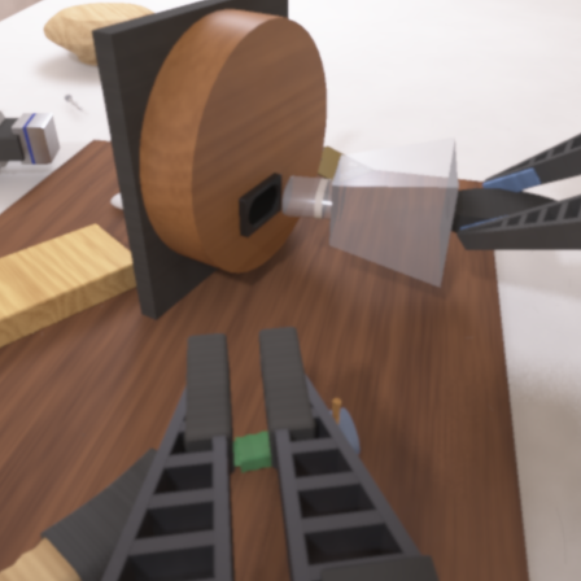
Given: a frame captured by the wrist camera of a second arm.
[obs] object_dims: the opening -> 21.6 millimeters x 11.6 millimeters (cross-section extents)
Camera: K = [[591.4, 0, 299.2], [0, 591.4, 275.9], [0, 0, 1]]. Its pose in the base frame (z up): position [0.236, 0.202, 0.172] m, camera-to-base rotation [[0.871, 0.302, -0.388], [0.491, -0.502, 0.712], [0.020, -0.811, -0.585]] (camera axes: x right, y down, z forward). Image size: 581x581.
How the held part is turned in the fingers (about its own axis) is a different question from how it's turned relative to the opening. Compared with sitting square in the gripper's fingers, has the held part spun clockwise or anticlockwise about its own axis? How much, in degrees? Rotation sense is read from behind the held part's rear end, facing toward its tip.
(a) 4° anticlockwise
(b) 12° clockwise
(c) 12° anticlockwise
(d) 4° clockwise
b
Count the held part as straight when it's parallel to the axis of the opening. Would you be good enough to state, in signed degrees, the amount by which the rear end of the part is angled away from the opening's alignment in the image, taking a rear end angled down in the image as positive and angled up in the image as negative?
-11°
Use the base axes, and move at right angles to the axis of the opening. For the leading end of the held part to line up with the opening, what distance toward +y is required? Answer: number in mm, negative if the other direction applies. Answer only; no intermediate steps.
-12
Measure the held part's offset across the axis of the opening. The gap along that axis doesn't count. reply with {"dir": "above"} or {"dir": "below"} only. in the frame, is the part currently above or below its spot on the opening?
{"dir": "above"}
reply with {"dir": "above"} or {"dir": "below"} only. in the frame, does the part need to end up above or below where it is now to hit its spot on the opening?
{"dir": "below"}
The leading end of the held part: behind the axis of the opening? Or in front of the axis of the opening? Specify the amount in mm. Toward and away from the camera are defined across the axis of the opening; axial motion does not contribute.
10 mm behind
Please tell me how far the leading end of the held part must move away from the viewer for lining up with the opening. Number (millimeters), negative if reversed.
-10
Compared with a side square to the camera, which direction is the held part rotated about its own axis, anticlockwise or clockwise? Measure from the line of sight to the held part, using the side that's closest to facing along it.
anticlockwise
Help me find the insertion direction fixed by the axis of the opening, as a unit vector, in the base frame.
[-1.00, 0.00, 0.00]
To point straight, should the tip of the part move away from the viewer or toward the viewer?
away
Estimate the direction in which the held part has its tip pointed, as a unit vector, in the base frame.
[-0.95, -0.32, -0.01]
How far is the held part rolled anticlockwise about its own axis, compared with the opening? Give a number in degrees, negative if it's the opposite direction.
0
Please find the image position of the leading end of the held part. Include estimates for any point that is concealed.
(287, 195)
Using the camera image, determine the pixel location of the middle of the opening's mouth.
(264, 205)
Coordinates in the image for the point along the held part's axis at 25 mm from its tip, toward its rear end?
(349, 201)
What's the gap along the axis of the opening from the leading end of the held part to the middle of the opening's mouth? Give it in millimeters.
3 mm
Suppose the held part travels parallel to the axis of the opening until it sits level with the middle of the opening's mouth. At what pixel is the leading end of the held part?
(280, 193)
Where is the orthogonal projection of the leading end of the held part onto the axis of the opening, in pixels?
(272, 207)
